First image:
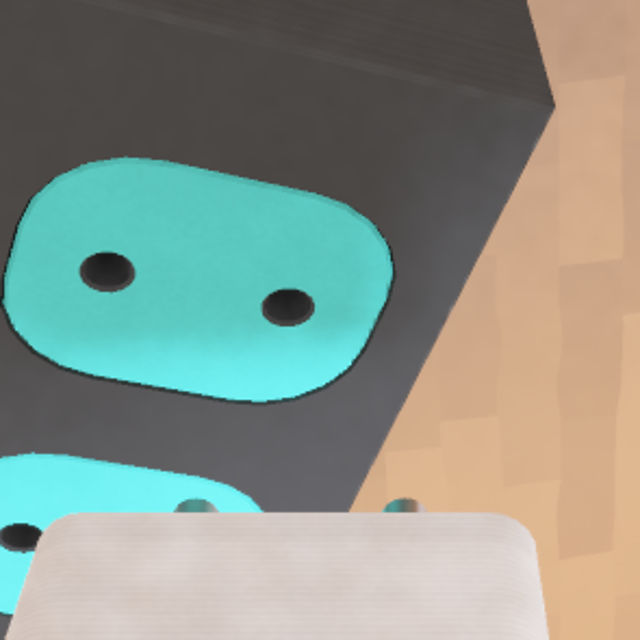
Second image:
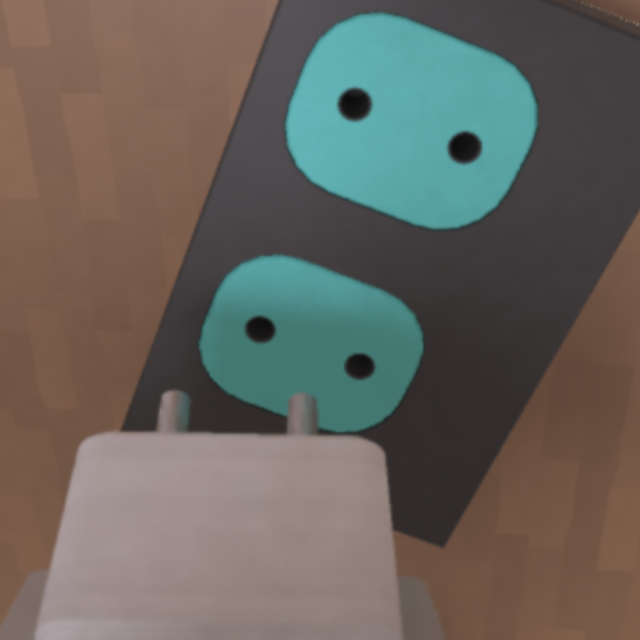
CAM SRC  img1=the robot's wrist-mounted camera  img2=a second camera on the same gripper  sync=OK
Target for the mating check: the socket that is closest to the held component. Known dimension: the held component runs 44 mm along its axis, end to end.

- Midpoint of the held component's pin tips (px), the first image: (301,514)
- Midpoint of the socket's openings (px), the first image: (199,290)
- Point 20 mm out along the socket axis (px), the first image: (194,441)
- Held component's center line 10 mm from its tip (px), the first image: (294,585)
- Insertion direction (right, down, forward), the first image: [-0.08, -0.61, 0.79]
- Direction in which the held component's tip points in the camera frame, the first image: [0.00, -0.37, 0.93]
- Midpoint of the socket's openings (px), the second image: (310,348)
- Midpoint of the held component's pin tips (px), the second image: (239,398)
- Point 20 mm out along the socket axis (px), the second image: (303,412)
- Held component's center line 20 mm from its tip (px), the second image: (232,515)
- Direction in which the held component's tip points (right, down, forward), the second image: [0.00, -0.61, 0.79]
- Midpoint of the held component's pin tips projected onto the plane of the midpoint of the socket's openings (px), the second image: (257,319)
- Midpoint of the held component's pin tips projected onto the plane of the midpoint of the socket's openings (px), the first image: (293,320)

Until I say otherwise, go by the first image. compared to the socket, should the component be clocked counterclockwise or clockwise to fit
clockwise

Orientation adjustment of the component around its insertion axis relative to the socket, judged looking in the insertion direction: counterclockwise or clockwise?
clockwise

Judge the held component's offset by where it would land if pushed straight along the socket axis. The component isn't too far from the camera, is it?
Yes, it is.

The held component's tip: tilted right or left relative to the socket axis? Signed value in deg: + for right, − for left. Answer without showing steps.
5

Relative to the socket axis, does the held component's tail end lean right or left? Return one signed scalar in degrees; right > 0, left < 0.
-5

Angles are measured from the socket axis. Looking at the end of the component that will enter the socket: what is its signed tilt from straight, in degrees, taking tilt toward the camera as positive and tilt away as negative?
-16°

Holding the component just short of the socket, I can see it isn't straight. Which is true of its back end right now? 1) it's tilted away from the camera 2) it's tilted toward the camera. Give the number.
2

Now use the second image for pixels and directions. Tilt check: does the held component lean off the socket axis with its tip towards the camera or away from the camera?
Towards

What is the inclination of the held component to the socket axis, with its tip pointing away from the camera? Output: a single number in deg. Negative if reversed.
-15
